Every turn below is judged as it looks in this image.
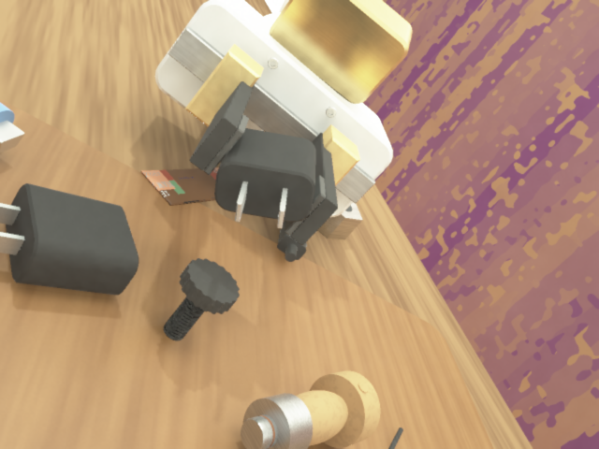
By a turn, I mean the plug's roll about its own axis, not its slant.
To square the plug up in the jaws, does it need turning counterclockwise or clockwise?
Clockwise
